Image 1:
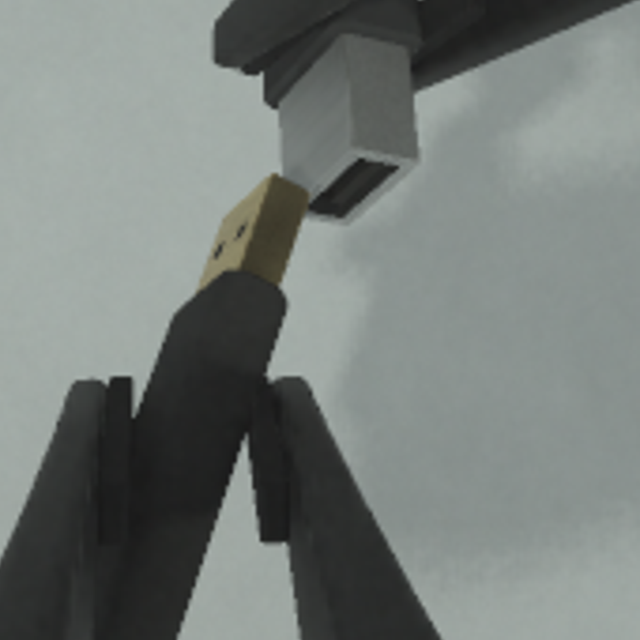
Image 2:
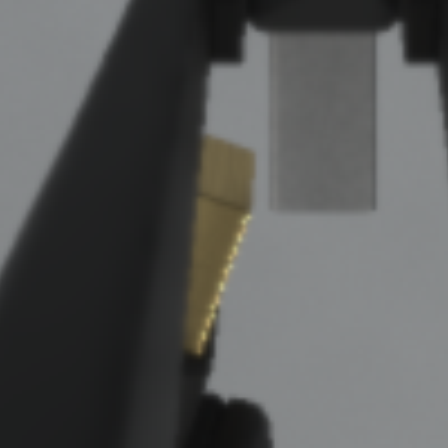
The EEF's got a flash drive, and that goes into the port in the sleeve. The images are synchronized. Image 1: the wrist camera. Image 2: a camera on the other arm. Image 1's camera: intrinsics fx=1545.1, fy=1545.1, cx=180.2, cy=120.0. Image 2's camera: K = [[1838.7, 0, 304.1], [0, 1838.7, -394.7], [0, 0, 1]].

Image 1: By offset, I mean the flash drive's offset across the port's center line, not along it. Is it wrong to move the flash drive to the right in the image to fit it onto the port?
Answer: No
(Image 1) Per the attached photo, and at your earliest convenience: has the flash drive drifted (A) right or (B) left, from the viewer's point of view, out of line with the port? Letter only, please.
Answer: B
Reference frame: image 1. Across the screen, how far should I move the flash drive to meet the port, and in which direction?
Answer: 8 mm to the right
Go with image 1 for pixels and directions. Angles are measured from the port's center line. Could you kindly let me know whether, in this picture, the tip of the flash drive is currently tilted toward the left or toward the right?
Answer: The tip is tilted toward the right.
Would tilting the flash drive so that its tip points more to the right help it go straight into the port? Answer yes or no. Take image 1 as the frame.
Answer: no
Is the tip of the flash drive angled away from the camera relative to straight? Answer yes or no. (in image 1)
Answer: yes
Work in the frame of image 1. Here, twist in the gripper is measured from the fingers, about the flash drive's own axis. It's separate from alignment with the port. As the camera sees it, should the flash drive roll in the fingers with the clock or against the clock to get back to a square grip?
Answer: against the clock
